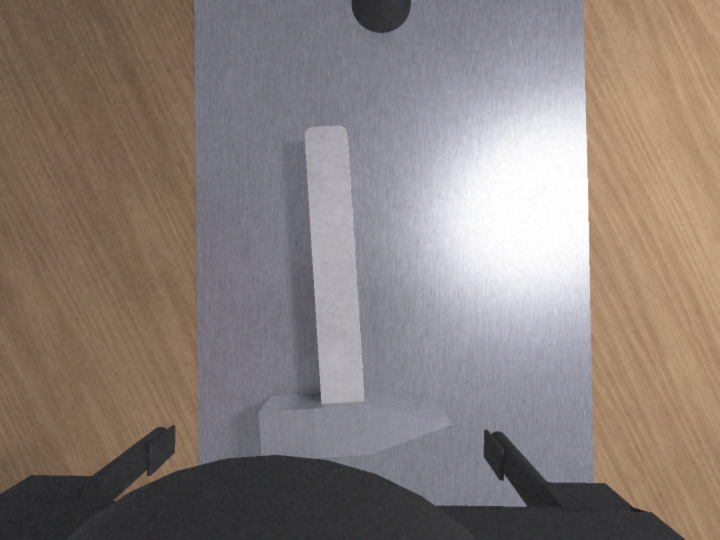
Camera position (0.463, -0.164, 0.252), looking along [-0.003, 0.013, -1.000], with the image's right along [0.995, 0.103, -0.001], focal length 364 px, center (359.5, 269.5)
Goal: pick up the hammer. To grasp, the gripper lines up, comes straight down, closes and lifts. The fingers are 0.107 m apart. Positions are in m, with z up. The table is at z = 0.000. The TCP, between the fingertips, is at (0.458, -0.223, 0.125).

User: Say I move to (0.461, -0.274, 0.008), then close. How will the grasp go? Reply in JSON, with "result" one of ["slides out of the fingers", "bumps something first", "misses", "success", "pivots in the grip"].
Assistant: {"result": "slides out of the fingers"}

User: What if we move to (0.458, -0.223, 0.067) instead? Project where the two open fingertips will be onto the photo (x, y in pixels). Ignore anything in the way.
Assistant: (233, 387) and (445, 390)

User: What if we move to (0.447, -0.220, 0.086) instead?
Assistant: (195, 392) and (430, 395)

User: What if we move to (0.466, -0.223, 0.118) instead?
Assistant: (205, 432) and (498, 436)

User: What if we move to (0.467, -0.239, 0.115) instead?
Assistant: (206, 472) and (492, 476)

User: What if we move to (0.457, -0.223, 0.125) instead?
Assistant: (172, 438) and (479, 442)

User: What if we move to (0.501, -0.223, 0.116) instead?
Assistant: (302, 439) and (589, 443)

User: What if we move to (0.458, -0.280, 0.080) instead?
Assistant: (210, 517) and (439, 520)

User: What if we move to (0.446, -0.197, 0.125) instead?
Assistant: (148, 361) and (455, 365)
